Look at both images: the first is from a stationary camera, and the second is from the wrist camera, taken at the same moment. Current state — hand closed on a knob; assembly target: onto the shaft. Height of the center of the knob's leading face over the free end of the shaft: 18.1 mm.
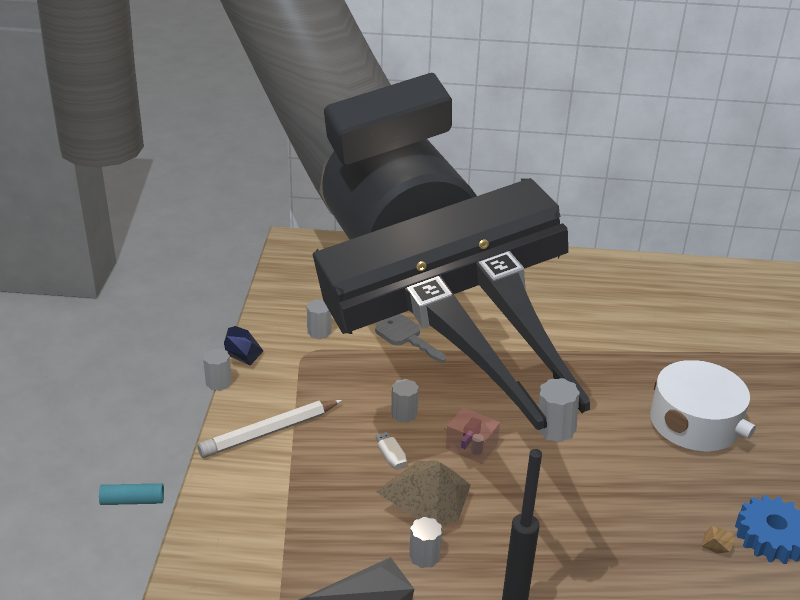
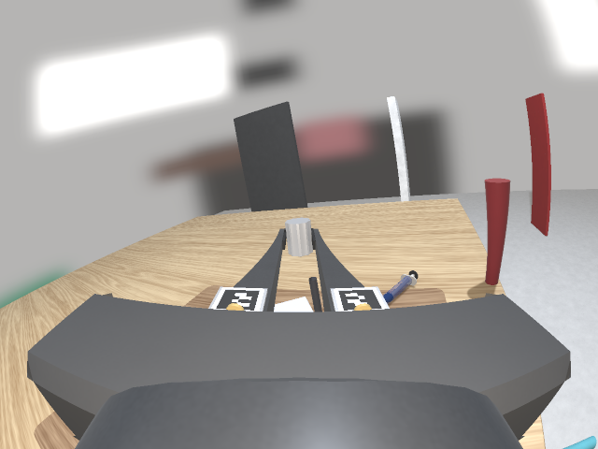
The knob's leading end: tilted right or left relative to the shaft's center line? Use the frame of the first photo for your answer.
right
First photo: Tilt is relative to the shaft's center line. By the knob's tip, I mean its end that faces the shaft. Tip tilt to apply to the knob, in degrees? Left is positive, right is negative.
+4°
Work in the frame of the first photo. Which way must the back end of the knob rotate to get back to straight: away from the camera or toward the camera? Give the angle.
Away from the camera, 3°
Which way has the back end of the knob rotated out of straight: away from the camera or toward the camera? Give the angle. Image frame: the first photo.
Toward the camera, 3°
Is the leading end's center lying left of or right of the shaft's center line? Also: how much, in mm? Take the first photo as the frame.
7.4 mm right
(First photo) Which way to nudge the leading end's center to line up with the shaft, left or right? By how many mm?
7.4 mm left
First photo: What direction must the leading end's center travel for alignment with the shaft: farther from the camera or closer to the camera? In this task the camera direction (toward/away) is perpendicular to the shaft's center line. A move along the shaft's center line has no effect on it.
farther
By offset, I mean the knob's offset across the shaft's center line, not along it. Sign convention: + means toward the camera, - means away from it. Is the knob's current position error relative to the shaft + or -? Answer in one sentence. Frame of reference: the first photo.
The error is +.
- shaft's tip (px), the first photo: [535, 453]
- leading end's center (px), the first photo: [556, 428]
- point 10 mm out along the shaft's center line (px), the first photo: [538, 436]
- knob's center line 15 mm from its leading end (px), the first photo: [558, 403]
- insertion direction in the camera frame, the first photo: [-0.03, 0.81, 0.58]
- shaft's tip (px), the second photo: [312, 278]
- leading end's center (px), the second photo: [300, 252]
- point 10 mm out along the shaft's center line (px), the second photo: [310, 265]
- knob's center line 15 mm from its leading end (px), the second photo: [298, 230]
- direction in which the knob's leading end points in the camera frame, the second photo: [0.09, 0.96, 0.25]
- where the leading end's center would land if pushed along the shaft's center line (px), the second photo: [305, 276]
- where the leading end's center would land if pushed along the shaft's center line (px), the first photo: [552, 459]
